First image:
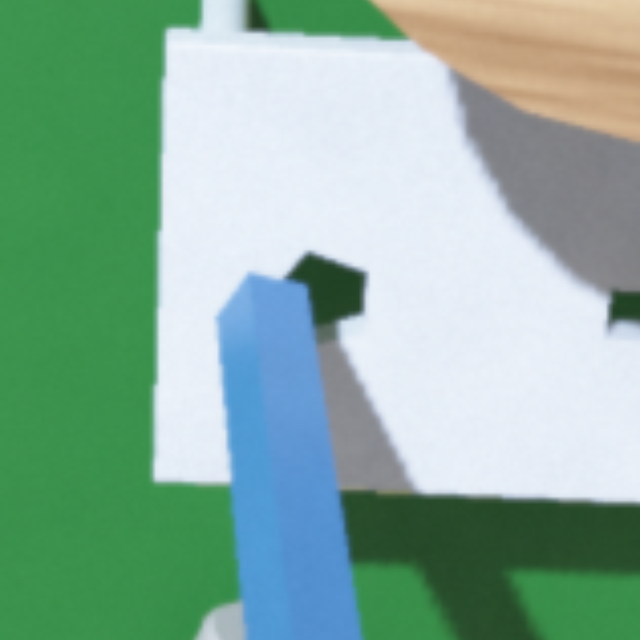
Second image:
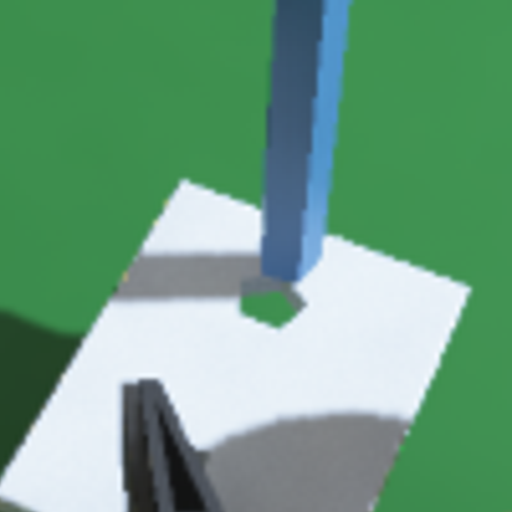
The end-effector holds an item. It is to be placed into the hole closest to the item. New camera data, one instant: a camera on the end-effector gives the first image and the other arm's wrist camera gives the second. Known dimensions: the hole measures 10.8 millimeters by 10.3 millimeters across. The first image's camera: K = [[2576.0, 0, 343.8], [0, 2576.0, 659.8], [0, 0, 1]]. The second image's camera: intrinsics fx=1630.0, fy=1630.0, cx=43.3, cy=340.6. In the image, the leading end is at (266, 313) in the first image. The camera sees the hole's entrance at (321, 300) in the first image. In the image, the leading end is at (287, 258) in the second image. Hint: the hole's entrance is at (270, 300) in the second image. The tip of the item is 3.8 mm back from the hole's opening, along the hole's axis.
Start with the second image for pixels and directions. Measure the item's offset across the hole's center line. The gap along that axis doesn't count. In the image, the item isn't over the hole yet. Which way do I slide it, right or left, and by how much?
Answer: Left, 1.2 mm
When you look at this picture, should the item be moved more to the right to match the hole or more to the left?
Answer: left
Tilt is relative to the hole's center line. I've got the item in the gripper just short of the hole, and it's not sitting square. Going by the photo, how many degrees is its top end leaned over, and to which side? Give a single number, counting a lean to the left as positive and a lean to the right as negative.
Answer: 5°
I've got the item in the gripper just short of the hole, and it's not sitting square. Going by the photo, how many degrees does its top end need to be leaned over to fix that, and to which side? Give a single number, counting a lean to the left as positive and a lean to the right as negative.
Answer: -5°
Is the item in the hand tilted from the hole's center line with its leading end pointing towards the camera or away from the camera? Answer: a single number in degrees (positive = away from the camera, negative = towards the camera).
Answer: 3
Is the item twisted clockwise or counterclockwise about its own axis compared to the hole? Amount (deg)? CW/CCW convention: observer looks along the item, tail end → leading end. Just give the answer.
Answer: 5 degrees counterclockwise
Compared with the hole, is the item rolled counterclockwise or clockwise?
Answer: Counterclockwise
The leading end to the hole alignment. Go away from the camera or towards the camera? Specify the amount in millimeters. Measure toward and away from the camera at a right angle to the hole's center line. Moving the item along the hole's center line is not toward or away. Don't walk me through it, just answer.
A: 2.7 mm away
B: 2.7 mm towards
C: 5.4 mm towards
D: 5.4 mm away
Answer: C
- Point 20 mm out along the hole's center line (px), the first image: (324, 388)
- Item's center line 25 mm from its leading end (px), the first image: (282, 444)
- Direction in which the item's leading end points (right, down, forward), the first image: [-0.09, -0.59, 0.80]
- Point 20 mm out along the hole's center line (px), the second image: (288, 212)
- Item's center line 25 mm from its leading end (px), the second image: (296, 147)
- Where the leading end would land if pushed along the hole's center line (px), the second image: (284, 274)
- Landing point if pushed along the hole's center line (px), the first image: (266, 298)
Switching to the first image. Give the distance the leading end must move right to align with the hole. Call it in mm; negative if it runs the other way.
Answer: 5.6
